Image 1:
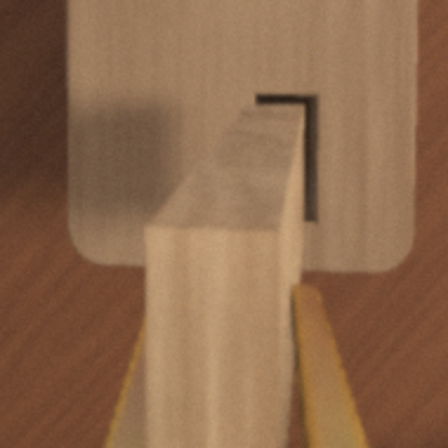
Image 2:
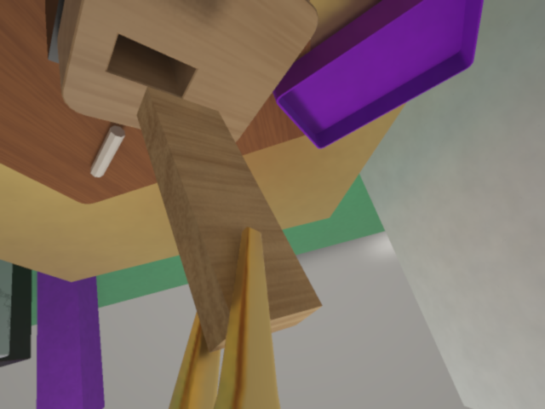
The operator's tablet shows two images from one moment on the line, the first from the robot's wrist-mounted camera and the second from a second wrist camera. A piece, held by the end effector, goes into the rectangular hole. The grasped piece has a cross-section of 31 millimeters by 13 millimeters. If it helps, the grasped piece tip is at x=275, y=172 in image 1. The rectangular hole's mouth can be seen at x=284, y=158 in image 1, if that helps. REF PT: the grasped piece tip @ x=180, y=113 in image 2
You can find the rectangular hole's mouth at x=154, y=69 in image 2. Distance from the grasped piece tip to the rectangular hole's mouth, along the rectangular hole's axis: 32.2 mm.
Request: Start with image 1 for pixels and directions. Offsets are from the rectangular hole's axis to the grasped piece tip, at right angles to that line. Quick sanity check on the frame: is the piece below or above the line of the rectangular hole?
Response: Above

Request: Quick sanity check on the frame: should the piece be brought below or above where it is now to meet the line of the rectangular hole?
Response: Below

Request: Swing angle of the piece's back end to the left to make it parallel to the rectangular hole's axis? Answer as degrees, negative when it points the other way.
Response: -4

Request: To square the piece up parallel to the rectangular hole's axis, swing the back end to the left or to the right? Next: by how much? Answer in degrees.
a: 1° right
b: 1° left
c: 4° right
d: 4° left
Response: c
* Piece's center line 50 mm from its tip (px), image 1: x=254, y=242
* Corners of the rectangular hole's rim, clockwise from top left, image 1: x=254, y=94, x=317, y=95, x=315, y=222, x=253, y=221
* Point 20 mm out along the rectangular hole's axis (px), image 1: x=285, y=175
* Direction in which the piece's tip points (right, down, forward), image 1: [0.12, -0.04, 0.99]
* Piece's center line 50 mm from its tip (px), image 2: x=218, y=202
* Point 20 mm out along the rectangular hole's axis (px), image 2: x=163, y=97
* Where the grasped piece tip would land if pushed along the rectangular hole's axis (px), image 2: x=163, y=67
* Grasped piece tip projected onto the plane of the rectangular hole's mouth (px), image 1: x=275, y=146
